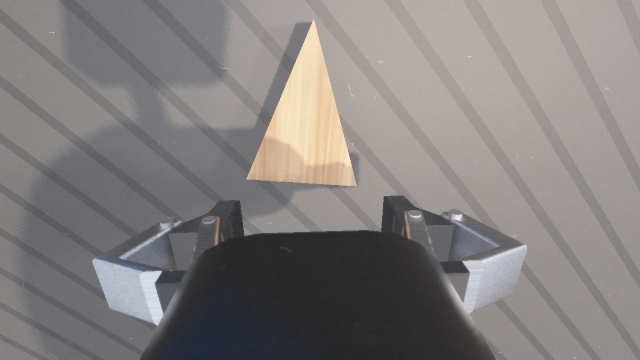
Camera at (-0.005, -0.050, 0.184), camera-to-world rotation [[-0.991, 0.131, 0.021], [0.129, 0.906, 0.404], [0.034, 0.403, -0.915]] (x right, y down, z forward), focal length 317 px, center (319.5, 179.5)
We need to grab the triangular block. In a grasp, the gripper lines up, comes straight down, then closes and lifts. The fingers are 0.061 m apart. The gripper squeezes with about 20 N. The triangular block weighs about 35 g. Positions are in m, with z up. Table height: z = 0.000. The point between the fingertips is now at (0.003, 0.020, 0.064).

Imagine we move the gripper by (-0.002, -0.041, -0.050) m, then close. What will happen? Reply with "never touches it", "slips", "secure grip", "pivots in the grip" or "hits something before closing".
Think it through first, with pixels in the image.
Open fingertips: (245, 101) and (361, 99)
Their height above the table: 0.014 m
Way in: clear.
The fingers overlap it by 0.009 m from their tips.
Width at the pads: 0.034 m
Once gripped, the pads press on it about 20° from head-on.
Weight: about 35 g
Center of mass: (305, 129), 0.016 m horizontally from the middle of where it's gripped
The pads can hold that.
Answer: secure grip

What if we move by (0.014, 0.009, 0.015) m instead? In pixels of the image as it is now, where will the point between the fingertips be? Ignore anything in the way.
(280, 257)

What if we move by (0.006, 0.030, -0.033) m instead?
(308, 233)

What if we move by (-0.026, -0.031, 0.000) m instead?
(366, 139)

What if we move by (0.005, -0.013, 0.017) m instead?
(294, 209)

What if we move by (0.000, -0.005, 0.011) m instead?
(311, 219)

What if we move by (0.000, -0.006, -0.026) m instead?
(310, 180)

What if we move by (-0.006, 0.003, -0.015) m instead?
(324, 204)

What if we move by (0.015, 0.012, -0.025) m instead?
(287, 215)
